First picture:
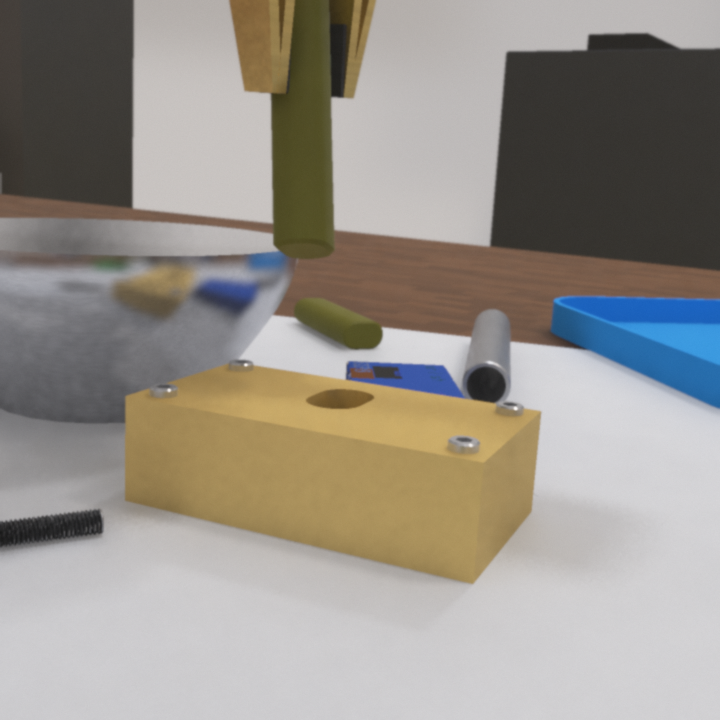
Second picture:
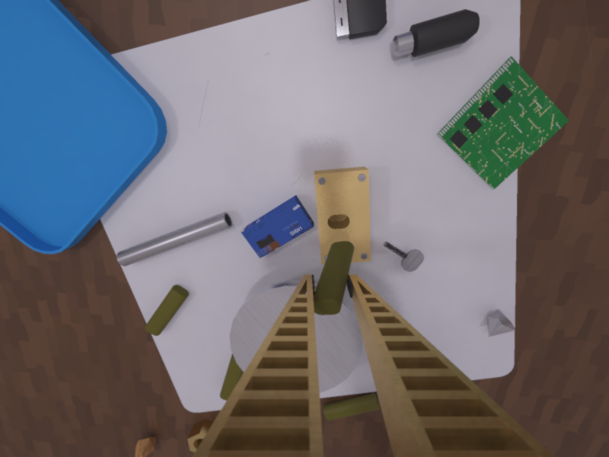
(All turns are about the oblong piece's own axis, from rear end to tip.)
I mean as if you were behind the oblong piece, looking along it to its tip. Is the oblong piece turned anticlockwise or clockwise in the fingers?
Anticlockwise
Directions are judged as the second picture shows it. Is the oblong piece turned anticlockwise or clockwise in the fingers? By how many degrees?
20° anticlockwise
